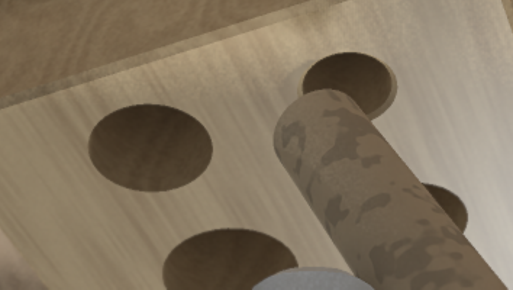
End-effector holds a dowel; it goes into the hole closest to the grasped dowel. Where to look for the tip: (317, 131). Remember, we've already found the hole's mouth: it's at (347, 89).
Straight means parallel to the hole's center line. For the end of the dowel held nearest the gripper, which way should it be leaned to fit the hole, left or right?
left
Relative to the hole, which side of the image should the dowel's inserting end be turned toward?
Right
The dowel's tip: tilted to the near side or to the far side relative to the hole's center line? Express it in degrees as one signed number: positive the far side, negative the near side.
11
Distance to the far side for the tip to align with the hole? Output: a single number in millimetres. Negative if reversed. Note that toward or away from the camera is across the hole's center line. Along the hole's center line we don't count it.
2
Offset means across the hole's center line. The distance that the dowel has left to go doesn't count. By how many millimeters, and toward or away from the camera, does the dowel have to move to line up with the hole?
2 mm away from the camera.
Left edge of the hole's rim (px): (302, 93)
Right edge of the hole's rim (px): (392, 86)
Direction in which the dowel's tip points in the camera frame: [-0.40, -0.37, 0.84]
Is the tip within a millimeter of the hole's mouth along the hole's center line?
No
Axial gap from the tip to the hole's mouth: 8 mm
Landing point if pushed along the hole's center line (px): (314, 75)
